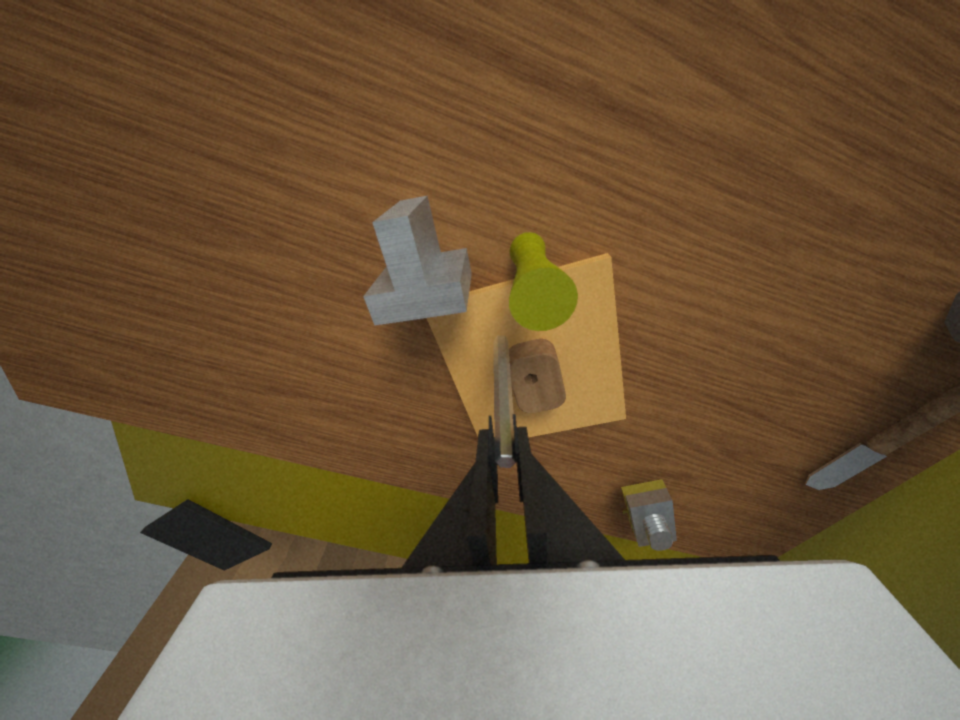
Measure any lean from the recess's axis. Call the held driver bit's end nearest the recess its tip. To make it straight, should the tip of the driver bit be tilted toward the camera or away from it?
The tip should be tilted 2° away from the camera.
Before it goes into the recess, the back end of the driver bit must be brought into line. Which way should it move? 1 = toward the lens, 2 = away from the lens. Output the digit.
1
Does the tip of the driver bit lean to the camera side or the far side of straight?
It leans to the camera side, by 2°.
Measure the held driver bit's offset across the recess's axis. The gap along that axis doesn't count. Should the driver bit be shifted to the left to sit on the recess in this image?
No
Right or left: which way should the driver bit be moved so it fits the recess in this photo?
right
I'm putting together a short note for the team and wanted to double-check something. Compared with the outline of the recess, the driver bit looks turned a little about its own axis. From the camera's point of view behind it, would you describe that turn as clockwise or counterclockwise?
Counterclockwise
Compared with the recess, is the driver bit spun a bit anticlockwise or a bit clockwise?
anticlockwise
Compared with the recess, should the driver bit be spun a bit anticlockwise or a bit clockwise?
clockwise
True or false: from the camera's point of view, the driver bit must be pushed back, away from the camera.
True
